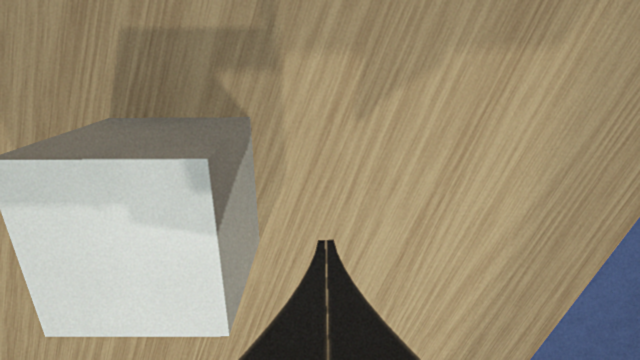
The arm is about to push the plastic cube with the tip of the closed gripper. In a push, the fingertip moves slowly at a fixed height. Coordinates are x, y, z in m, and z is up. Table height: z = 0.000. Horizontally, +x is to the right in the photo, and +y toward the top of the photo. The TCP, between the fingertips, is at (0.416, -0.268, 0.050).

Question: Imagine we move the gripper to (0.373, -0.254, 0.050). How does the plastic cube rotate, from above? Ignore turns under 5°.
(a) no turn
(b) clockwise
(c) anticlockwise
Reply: c

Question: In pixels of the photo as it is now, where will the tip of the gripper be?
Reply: (163, 200)

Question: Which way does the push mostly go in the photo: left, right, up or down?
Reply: left

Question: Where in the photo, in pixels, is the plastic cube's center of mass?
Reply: (161, 212)

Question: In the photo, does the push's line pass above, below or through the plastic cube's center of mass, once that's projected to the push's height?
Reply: Above it
